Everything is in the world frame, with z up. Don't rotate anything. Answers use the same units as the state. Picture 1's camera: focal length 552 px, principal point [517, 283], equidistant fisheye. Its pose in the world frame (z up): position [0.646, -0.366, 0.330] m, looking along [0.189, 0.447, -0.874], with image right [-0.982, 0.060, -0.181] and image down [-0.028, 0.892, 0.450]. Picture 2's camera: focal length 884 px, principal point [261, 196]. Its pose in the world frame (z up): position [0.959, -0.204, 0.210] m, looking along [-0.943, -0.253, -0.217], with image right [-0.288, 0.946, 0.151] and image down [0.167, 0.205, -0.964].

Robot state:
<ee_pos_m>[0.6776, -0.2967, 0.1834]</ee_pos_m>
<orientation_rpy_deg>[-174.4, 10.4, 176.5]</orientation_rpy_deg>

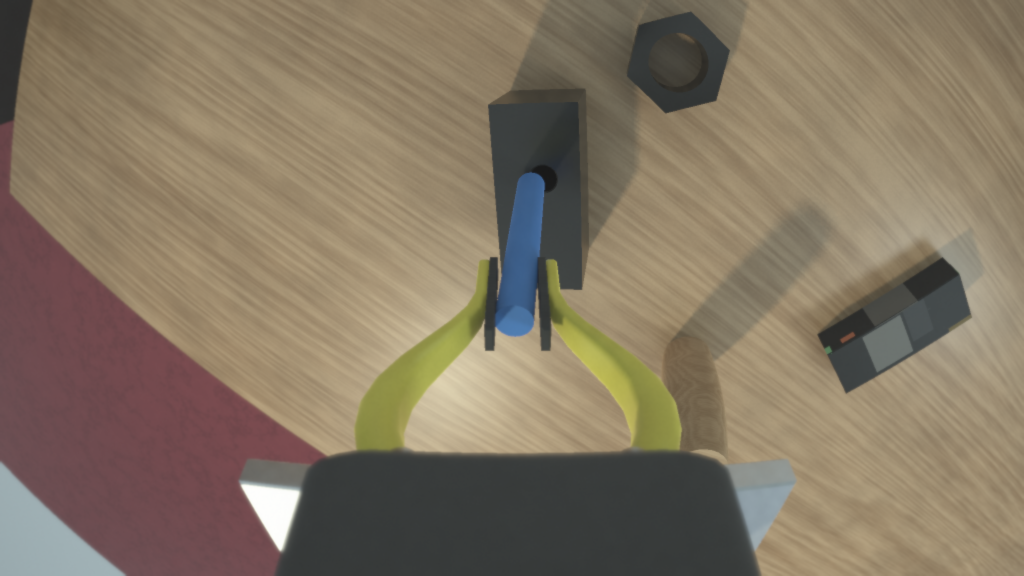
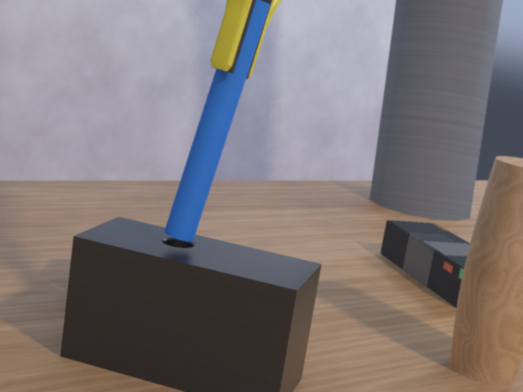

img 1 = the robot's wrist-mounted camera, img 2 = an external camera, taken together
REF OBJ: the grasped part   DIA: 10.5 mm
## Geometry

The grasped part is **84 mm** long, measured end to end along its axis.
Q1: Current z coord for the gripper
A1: 0.1834
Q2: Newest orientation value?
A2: [-174.4, 10.4, 176.5]
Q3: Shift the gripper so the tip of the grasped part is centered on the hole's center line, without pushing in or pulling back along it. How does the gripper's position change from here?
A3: [-0.0042, -0.0013, 0.0000]
